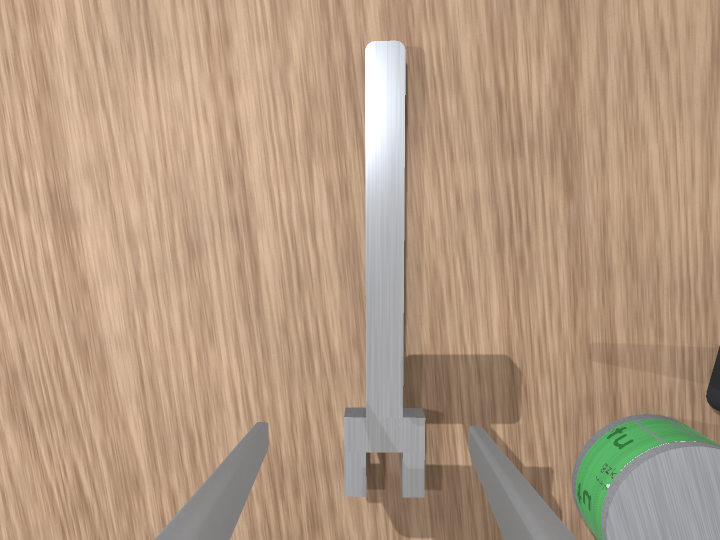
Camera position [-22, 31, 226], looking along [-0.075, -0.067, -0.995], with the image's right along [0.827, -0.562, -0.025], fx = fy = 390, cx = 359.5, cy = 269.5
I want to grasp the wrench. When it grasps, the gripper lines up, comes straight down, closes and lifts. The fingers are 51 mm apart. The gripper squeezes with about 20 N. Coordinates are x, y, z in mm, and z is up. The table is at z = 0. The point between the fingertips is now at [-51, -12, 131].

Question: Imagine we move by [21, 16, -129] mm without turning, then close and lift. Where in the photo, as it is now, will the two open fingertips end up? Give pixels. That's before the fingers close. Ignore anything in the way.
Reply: [339, 279] and [428, 279]

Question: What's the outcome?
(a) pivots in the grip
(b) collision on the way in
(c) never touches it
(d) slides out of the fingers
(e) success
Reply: e

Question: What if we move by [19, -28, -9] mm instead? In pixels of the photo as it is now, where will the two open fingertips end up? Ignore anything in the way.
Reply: [389, 459] and [573, 463]

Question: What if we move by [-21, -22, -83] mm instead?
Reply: [304, 404] and [412, 406]

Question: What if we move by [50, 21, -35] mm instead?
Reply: [381, 251] and [536, 252]

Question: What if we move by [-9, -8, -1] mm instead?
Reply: [260, 474] and [456, 479]

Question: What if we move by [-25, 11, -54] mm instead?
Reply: [235, 376] and [364, 378]

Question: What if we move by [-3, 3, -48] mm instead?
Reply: [290, 365] and [425, 366]

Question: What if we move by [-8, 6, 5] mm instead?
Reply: [220, 442] and [430, 446]
